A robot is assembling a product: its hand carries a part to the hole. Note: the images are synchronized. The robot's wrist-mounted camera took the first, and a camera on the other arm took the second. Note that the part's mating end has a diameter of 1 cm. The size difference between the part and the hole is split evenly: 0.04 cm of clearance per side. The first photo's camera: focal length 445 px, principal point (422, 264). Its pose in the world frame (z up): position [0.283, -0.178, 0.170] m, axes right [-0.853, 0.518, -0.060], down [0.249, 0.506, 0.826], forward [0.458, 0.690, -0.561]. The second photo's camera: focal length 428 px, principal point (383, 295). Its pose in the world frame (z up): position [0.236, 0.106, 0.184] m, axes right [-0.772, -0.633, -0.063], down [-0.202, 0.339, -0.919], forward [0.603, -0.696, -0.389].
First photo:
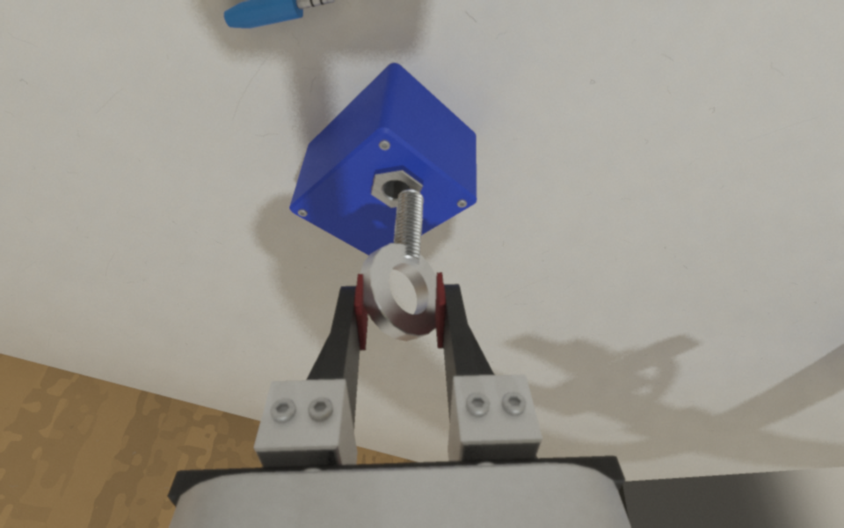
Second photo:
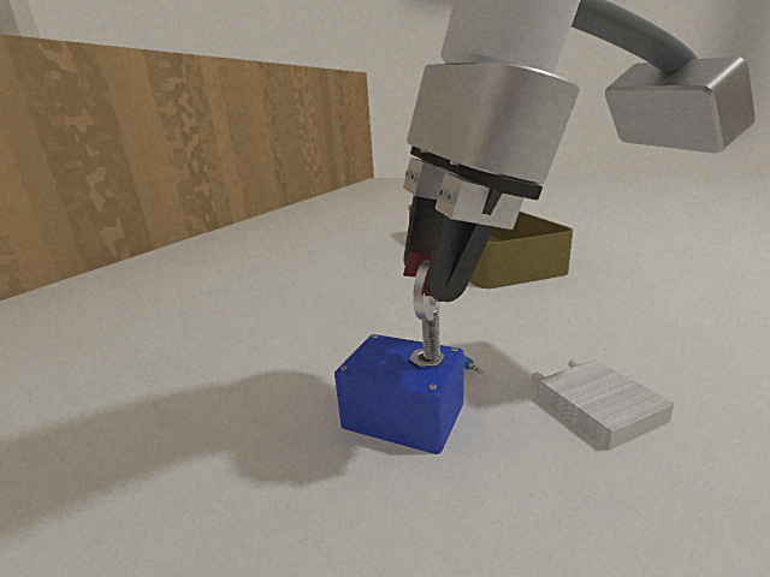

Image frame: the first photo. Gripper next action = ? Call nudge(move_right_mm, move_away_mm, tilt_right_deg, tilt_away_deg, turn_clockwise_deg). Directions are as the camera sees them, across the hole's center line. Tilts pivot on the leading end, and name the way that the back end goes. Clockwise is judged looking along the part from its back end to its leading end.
nudge(-5.9, 1.4, -1, -1, 0)
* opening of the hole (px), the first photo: (396, 190)
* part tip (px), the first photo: (410, 197)
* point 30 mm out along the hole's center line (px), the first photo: (388, 252)
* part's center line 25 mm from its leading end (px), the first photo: (406, 250)
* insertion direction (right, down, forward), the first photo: [0.06, -0.83, 0.56]
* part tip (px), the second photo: (431, 354)
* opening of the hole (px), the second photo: (426, 356)
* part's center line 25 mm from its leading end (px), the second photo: (430, 317)
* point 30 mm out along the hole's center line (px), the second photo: (425, 311)
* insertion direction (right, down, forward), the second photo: [0.06, 0.92, 0.39]
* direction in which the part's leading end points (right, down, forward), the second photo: [0.08, 0.91, 0.41]
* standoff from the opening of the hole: 4 mm
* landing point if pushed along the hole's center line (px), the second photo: (432, 360)
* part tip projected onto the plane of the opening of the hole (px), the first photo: (411, 190)

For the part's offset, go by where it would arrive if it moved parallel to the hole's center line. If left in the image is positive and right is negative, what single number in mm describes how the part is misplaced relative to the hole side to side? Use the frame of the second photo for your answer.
-3 mm

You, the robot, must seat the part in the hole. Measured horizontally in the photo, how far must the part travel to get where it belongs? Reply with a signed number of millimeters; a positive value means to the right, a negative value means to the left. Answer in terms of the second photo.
-3 mm

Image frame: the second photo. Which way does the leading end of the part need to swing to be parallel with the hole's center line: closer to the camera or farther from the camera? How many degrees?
1.5 degrees closer
